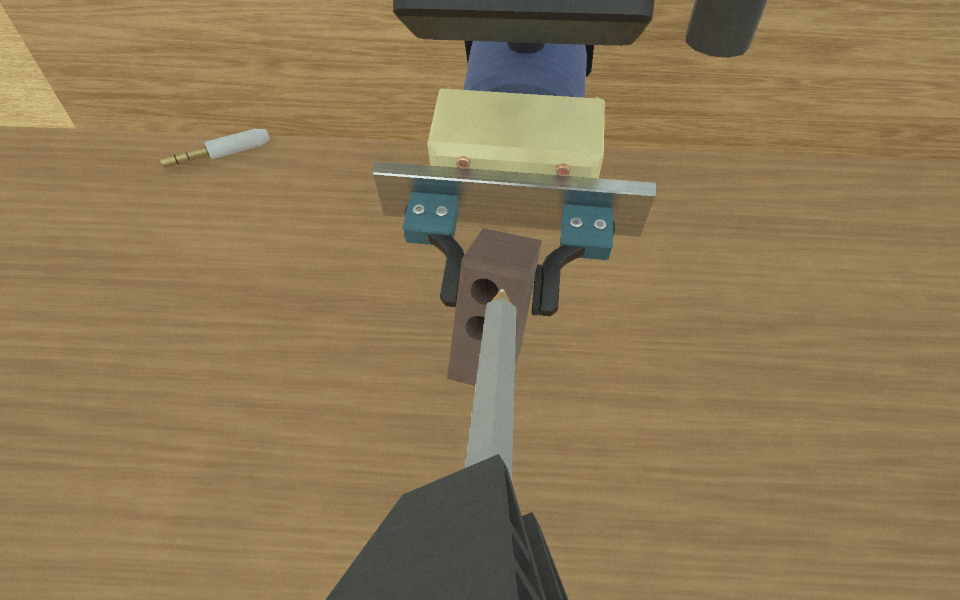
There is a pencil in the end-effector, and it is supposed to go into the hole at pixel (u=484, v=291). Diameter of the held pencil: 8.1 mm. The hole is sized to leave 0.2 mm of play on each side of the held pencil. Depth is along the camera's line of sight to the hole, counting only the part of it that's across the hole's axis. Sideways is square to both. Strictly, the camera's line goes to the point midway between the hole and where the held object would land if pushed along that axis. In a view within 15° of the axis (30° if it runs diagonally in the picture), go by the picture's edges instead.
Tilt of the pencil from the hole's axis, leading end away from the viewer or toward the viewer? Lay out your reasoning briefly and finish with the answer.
Leading end at (502, 290)
50 mm back along its center line: (492, 405)
If it were straight, that would be at (448, 406)
The difference has a component of 17.9 px toward the viewer
At about 4.39 px/mm, that's 17.9 / 4.39 = 4.1 mm
Its tail end leans asin(4.1 / 50) = 5° that way, so its leading end points away from the viewer
Final answer: away
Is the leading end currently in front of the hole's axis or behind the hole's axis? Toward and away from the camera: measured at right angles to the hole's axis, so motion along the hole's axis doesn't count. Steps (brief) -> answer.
Leading end at (502, 290), hole at (484, 291)
Gap along the axis ≈ 17.2 mm
Pushed straight in, it lands at (514, 264)
Its miss has a component of 37.4 px toward the viewer
Scale that way ≈ 3.14 px/mm
Offset = 37.4 / 3.14 = 11.9 mm
Final answer: in front
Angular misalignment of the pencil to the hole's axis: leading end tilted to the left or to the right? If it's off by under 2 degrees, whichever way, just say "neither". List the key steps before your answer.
Leading end at (502, 290)
50 mm back along its center line: (492, 405)
If it were straight, that would be at (448, 406)
The difference has a component of 39.2 px to the right
At about 5.58 px/mm, that's 39.2 / 5.58 = 7.0 mm
Its tail end leans asin(7.0 / 50) = 8° that way, so its leading end points to the left
Final answer: left
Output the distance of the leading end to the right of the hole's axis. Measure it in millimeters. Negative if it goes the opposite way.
4.2
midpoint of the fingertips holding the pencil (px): (471, 510)
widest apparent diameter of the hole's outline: 29 px
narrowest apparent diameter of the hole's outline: 25 px
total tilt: 9 degrees
